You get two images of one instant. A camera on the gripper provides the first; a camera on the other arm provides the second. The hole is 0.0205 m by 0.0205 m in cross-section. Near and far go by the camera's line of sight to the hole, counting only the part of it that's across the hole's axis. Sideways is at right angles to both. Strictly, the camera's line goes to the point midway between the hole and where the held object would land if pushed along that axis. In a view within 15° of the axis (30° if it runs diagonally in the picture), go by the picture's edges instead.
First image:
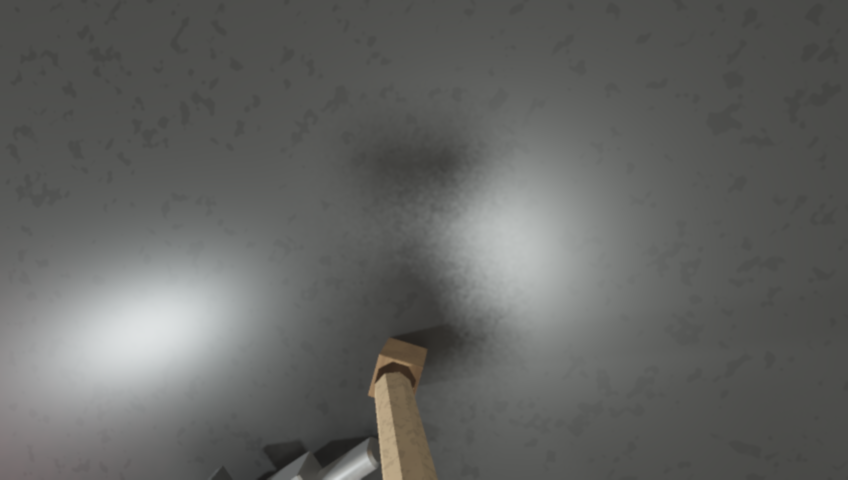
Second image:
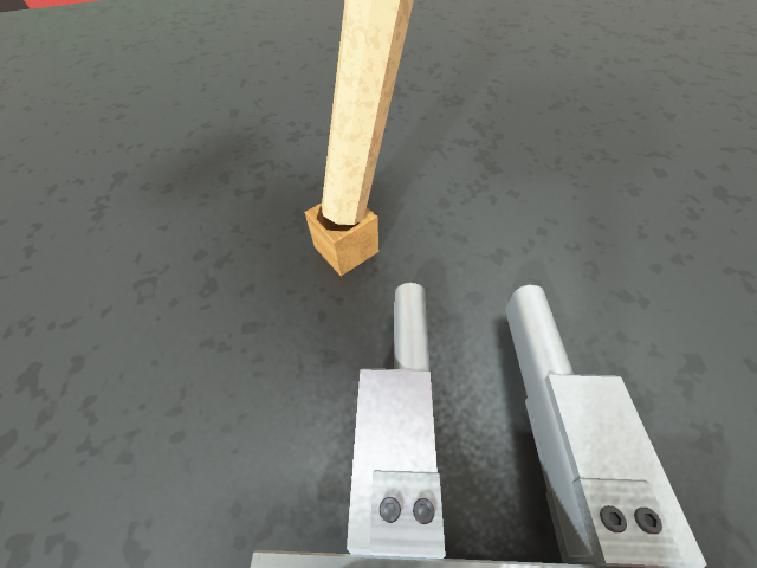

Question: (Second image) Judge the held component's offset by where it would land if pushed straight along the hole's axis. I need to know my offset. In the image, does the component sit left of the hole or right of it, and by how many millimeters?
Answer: Right of it, 1.1 mm
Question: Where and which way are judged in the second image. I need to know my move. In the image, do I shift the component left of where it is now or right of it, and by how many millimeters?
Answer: Left of it, 1.1 mm
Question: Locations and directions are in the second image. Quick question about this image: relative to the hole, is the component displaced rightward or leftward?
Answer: It's displaced rightward.
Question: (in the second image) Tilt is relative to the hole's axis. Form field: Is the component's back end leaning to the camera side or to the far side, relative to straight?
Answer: The back end leans 8° to the far side.
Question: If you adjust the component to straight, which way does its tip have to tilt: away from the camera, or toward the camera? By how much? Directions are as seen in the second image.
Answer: Away from the camera, 8 degrees
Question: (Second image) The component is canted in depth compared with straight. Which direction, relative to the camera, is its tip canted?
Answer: Toward the camera
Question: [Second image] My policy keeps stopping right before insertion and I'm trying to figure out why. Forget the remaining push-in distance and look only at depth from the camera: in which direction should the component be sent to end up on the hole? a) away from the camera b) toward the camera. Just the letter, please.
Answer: a
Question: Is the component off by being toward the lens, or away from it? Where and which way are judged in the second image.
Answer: Toward the lens, 2.2 mm.
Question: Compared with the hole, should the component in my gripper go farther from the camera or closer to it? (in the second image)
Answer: It should go farther from the camera.
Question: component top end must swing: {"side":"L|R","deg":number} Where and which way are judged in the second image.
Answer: {"side":"L","deg":16}
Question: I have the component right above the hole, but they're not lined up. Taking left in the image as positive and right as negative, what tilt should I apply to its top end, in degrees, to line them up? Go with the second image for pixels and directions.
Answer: 16°
